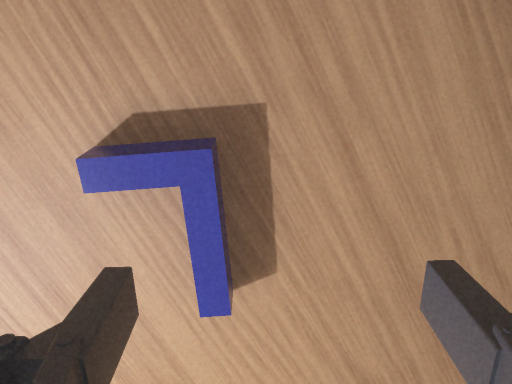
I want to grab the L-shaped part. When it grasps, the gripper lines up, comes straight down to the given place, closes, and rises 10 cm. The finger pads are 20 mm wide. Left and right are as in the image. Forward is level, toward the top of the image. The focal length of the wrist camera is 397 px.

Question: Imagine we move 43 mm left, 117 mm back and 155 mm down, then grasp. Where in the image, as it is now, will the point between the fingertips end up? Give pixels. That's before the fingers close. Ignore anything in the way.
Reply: (212, 300)

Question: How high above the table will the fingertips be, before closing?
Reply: 21 mm

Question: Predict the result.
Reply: It's held firmly, and lifts cleanly.
